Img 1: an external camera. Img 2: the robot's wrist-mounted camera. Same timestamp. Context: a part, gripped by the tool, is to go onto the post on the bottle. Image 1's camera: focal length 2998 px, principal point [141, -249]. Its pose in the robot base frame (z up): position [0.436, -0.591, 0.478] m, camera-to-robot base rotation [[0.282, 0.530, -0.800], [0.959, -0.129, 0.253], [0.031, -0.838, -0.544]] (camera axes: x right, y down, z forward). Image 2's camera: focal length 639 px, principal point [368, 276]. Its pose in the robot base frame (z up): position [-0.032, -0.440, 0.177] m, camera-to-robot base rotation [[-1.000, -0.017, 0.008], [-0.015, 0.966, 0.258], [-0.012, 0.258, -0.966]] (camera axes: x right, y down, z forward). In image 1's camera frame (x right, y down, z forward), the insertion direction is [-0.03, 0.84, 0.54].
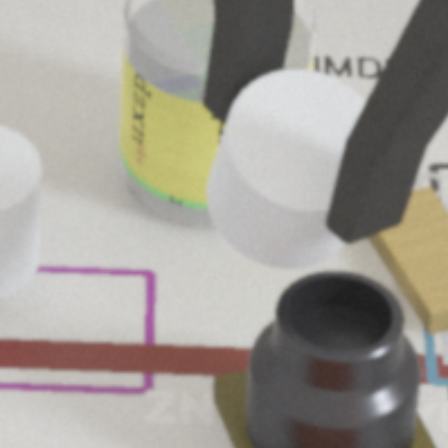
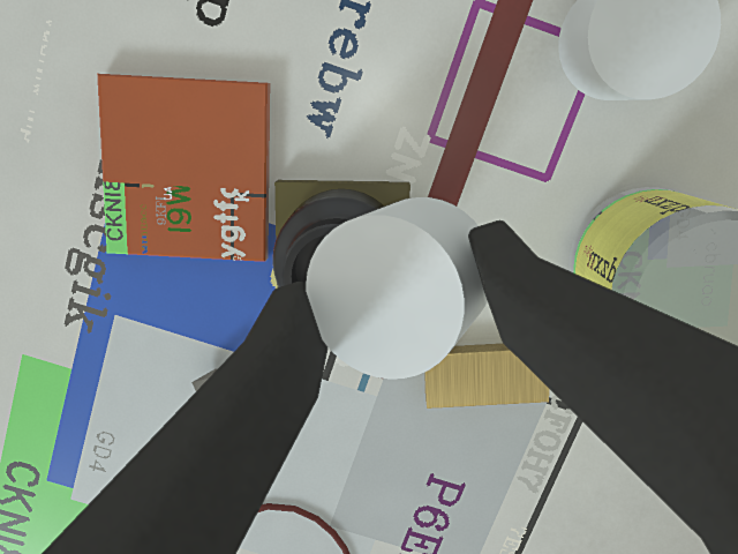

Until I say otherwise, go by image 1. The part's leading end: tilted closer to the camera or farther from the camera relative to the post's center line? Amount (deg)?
farther, 20°
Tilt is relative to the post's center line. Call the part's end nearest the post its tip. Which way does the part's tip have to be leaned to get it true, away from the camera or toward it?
Toward
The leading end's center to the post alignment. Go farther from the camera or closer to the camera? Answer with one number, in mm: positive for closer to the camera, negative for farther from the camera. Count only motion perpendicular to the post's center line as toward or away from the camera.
18.3
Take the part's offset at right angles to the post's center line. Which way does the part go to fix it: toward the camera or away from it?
Toward the camera, 18.3 mm.
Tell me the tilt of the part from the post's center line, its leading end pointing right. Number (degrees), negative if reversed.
-8
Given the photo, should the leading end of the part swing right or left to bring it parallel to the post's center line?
right
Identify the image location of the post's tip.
[339, 313]
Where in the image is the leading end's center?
[282, 199]
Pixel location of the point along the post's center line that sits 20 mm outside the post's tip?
[346, 246]
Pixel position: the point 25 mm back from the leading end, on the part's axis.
[302, 146]
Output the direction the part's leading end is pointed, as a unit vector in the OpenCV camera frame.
[-0.14, 0.58, 0.80]
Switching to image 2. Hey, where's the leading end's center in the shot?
[424, 268]
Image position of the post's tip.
[335, 277]
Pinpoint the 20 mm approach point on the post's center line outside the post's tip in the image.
[330, 298]
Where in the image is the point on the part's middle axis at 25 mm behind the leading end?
[387, 294]
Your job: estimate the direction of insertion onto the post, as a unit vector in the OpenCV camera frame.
[0.01, -0.26, 0.97]
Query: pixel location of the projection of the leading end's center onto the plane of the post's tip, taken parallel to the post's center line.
[420, 253]
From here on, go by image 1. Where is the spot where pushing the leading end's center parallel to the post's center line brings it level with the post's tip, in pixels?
[278, 251]
